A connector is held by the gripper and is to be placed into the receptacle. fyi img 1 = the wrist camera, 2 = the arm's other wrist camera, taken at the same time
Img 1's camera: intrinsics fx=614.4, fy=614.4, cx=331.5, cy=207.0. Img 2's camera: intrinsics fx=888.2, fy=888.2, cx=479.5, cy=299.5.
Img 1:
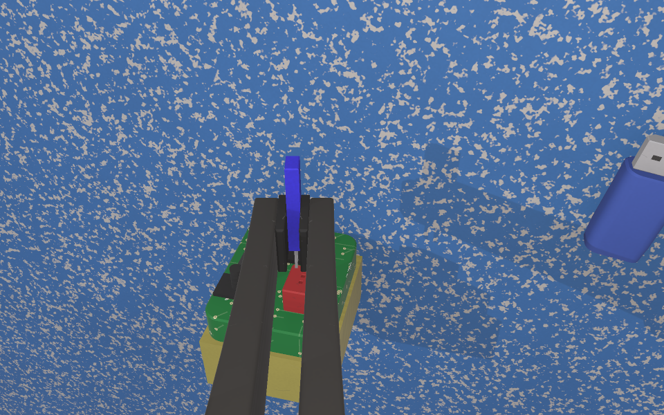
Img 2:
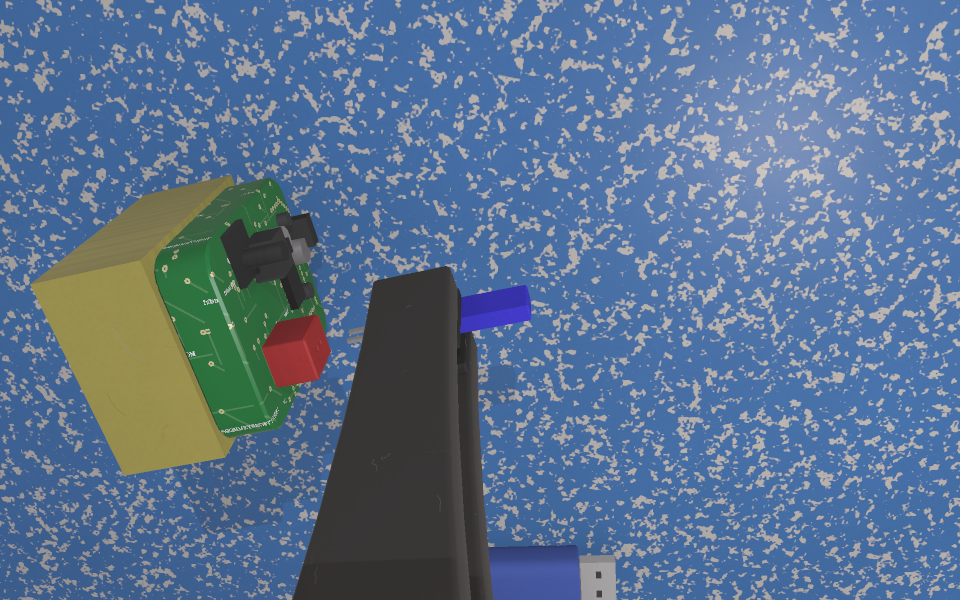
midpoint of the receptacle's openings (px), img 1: x=301, y=278
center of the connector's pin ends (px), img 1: x=296, y=263
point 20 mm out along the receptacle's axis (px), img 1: x=299, y=225
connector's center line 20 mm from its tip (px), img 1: x=294, y=208
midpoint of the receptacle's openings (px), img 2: x=318, y=346
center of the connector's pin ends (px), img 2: x=348, y=336
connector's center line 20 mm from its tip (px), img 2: x=451, y=316
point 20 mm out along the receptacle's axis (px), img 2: x=419, y=326
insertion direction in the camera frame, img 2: [-0.97, 0.19, 0.15]
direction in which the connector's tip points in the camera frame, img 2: [-0.97, 0.19, 0.15]
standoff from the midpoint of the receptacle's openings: 7 mm
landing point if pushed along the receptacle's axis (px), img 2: x=315, y=343
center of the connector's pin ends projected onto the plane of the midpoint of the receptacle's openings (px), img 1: x=297, y=280
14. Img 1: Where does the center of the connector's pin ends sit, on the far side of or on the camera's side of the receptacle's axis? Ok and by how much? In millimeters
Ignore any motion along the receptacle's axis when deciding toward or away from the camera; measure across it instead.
0 mm
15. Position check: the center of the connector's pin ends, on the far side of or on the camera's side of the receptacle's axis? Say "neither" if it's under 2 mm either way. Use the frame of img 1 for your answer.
neither
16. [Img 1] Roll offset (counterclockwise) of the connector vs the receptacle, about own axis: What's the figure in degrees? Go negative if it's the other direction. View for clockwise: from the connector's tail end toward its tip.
13.6
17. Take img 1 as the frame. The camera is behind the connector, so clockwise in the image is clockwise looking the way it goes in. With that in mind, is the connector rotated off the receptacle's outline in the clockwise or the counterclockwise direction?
It's rotated off in the counterclockwise direction.
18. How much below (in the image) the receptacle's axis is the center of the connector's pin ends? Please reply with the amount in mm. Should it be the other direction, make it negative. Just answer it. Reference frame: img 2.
-1
